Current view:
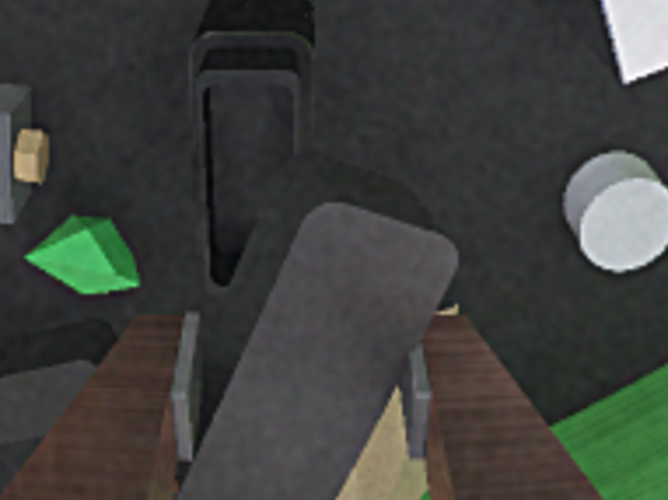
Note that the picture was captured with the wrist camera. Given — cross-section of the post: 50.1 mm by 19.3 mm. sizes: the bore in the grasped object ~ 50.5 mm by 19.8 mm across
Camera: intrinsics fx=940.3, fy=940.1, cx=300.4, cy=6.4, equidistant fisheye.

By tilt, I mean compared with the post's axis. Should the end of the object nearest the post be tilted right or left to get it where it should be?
right
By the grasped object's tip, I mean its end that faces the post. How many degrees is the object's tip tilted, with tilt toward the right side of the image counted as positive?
-9°
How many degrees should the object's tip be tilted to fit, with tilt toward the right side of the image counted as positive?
9°
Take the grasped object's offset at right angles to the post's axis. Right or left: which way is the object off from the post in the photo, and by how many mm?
Right, 8.5 mm
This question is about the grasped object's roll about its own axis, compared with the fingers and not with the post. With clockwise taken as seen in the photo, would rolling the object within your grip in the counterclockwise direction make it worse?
No
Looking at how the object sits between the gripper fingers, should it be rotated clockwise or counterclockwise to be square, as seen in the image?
Counterclockwise
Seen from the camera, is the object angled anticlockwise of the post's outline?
No
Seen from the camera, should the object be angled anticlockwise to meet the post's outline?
Yes
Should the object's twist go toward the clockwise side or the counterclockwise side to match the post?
counterclockwise
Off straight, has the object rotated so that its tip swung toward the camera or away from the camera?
Away from the camera
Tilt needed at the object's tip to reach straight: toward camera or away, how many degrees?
Toward, 6°
